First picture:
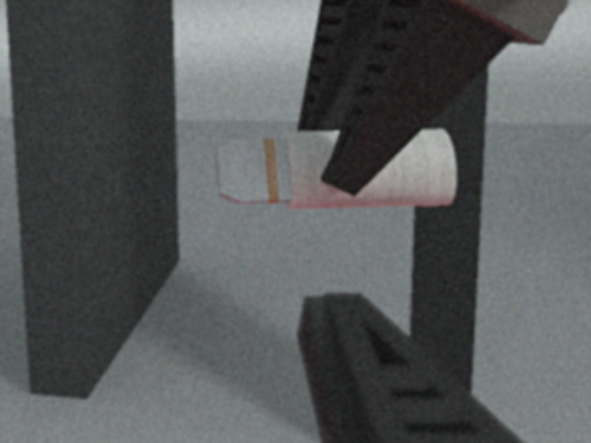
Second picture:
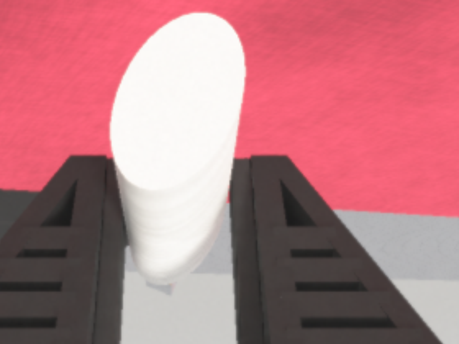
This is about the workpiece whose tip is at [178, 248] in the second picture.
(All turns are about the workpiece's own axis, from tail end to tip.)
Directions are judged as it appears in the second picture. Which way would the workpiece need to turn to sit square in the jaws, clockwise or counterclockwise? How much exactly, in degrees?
22° counterclockwise
